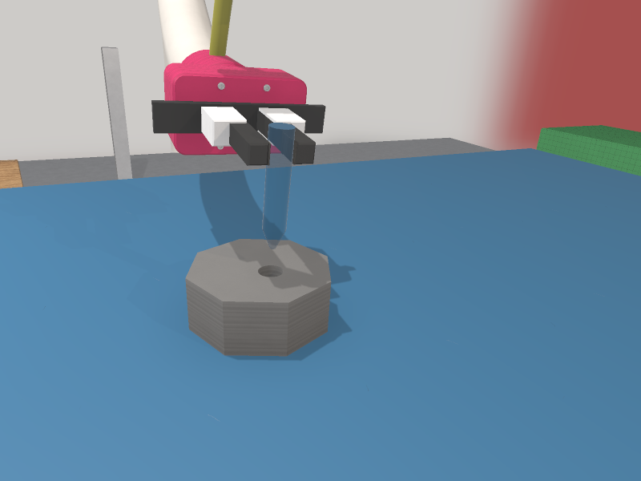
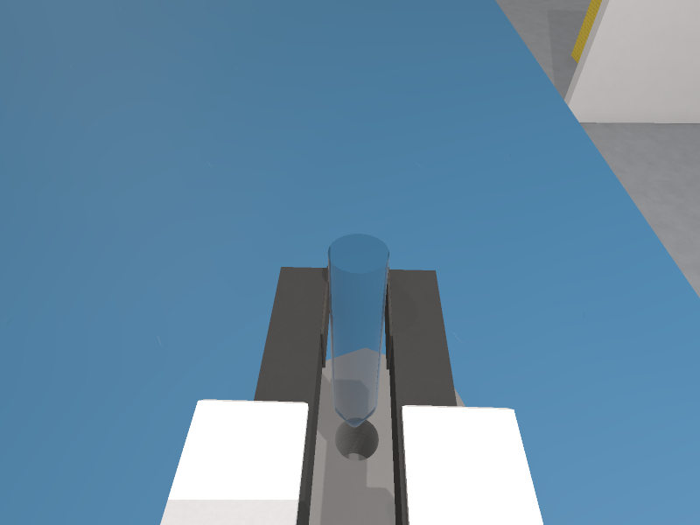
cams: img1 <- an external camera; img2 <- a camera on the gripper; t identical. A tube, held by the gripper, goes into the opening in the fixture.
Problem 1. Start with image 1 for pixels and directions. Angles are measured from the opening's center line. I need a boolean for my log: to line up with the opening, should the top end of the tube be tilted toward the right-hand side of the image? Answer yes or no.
no

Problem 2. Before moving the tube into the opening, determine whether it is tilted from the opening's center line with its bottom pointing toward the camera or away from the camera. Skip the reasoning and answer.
Away

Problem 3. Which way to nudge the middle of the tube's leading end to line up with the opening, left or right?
Left

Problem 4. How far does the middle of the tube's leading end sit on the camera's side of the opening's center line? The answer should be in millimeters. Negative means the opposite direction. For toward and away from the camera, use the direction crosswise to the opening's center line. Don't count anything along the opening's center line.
-1.6

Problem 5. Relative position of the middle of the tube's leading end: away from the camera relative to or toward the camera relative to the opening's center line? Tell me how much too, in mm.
1.6 mm away

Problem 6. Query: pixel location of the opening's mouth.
(270, 271)

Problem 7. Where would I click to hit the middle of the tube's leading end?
(272, 247)

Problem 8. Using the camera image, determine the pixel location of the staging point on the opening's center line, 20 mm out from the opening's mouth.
(271, 244)

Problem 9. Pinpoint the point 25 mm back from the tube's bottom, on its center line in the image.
(275, 214)

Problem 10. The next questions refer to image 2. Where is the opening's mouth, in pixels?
(356, 438)

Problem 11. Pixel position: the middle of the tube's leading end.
(354, 422)

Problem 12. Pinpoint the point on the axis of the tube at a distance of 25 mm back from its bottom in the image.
(355, 383)

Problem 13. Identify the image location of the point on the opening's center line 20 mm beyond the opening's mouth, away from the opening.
(358, 416)

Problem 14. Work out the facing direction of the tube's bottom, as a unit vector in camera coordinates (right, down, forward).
[-0.01, 0.75, 0.66]

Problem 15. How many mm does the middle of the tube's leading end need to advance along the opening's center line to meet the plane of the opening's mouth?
16.9 mm

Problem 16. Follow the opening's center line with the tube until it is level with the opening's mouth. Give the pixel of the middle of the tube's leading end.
(352, 441)

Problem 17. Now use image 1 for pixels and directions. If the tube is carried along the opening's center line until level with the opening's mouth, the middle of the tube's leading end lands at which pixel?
(272, 270)
